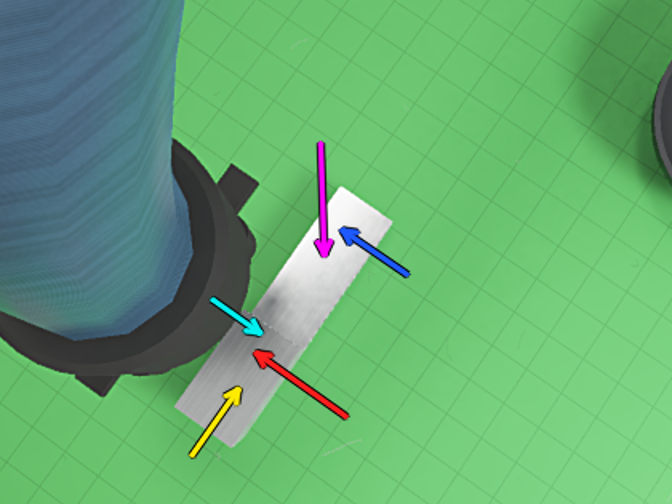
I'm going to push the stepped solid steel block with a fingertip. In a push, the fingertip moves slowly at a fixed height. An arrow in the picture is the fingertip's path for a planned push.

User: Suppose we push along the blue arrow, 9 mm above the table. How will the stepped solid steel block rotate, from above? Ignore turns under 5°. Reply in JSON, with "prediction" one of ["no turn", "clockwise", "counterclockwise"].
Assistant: {"prediction": "counterclockwise"}
